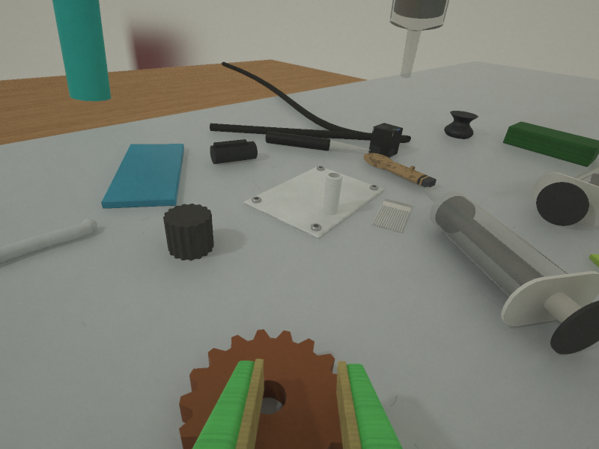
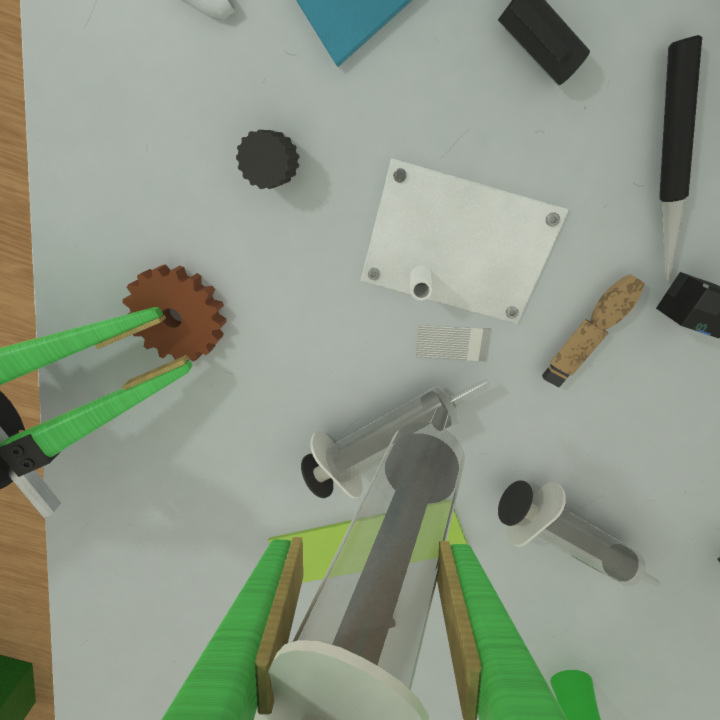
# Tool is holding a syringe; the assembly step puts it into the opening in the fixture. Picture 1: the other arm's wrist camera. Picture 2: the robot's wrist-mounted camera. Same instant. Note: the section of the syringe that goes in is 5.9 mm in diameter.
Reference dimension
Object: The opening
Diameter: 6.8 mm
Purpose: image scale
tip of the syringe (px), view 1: (405, 75)
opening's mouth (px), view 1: (334, 175)
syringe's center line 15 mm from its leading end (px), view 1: (412, 42)
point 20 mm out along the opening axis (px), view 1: (338, 141)
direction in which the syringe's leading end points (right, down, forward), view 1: [0.01, 0.70, 0.71]
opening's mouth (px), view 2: (421, 290)
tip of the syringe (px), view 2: (441, 412)
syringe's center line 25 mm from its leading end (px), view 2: (425, 457)
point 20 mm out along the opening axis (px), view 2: (422, 305)
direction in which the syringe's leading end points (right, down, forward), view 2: [0.33, -0.45, 0.83]
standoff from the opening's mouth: 55.4 mm
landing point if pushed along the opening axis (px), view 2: (434, 346)
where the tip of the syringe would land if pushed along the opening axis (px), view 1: (382, 180)

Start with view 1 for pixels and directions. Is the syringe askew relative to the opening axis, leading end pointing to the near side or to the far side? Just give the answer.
far side

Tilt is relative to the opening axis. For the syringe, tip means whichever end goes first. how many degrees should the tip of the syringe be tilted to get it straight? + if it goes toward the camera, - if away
+14°
